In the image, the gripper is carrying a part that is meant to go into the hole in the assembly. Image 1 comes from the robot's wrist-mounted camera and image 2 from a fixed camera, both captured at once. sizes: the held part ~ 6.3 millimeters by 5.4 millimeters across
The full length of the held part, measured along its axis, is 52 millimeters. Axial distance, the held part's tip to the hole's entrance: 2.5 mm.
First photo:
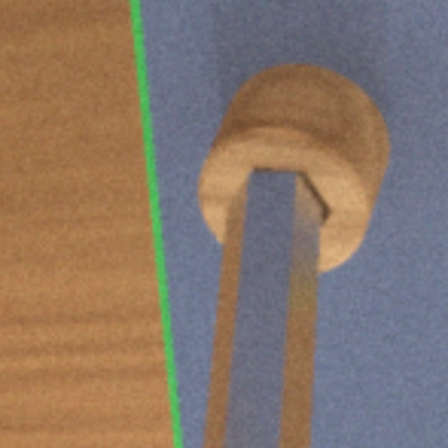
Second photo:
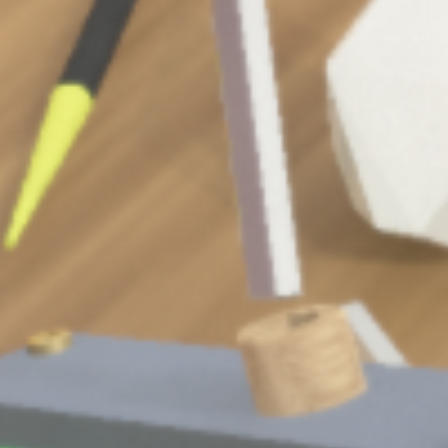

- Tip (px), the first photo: (274, 204)
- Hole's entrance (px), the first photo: (281, 207)
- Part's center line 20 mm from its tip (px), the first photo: (260, 392)
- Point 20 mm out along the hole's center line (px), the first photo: (213, 390)
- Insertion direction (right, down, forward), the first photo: [0.17, -0.71, 0.68]
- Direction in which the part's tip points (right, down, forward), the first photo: [0.00, -0.72, 0.70]
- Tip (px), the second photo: (274, 297)
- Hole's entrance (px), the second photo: (290, 321)
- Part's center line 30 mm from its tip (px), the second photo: (238, 17)
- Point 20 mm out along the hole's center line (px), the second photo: (240, 140)
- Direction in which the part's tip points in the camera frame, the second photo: [0.12, 0.99, -0.04]
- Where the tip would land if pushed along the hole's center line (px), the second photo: (280, 320)
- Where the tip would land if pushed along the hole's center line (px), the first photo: (282, 183)
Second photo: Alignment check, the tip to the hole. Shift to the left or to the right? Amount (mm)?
Right, 0.9 mm
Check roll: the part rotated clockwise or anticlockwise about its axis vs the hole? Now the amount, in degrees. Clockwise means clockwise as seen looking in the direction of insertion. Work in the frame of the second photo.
0.0°
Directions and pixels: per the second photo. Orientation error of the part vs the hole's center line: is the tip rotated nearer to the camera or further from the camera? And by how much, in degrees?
Nearer, 5.9°
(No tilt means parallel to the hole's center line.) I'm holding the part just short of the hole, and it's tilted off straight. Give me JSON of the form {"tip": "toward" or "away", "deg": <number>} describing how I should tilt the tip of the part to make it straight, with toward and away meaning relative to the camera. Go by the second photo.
{"tip": "away", "deg": 5.9}
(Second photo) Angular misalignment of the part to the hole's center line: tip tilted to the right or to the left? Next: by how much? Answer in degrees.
Left, 8.0°
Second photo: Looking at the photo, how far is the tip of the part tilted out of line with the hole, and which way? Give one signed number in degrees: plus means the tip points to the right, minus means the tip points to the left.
-8.0°
